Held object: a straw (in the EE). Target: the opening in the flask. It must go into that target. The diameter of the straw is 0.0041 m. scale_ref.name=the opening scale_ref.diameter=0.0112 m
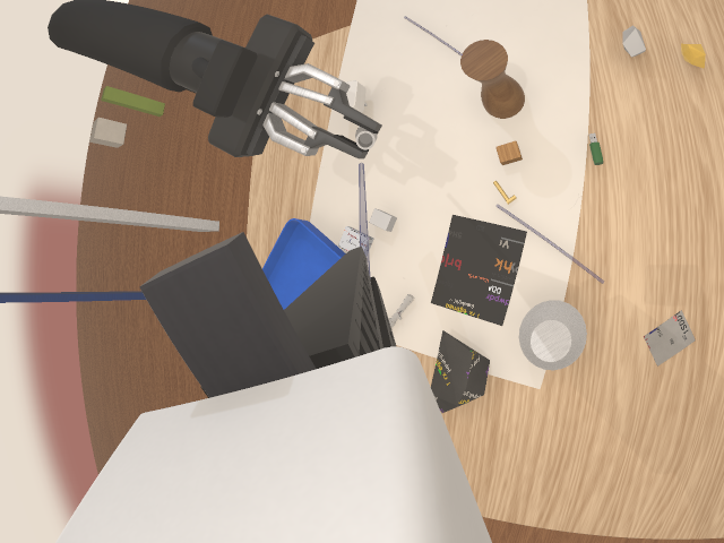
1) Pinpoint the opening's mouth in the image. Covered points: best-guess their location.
[365, 140]
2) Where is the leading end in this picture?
[361, 165]
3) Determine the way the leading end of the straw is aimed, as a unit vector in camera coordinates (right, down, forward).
[-0.01, -0.54, 0.84]
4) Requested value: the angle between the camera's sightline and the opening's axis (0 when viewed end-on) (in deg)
5°
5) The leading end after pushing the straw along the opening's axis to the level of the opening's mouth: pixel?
[361, 163]
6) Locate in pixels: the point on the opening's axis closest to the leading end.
[365, 141]
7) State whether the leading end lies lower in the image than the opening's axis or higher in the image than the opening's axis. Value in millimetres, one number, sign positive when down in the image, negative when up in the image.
18.1
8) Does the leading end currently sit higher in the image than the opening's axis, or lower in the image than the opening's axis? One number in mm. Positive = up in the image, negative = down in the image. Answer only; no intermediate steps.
-18.1
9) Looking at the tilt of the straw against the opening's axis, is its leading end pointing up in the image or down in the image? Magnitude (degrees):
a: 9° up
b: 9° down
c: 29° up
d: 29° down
a
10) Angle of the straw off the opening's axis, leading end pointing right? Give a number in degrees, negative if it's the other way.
-2
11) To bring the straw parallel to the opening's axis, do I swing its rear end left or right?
Left
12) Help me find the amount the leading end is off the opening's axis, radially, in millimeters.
18.3 mm
